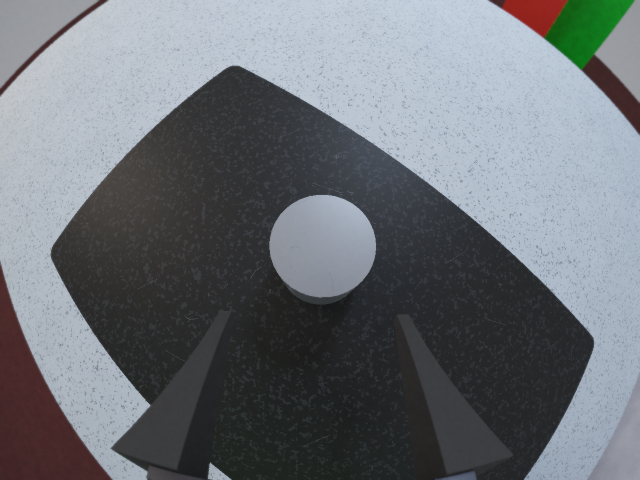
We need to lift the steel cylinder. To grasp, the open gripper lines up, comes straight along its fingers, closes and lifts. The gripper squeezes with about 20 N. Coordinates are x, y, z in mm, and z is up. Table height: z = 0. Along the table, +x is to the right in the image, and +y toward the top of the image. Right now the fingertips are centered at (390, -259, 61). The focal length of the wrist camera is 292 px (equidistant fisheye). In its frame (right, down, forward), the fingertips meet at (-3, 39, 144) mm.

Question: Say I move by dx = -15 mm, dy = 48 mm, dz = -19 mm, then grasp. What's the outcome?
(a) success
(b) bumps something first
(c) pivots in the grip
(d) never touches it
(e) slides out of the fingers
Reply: b

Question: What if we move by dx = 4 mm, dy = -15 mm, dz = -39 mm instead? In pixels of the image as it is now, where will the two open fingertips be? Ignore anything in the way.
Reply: (254, 341) and (384, 342)

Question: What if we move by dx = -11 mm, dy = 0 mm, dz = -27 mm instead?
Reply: (227, 315) and (365, 319)

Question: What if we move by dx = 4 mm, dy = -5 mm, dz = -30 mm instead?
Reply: (252, 325) and (388, 327)
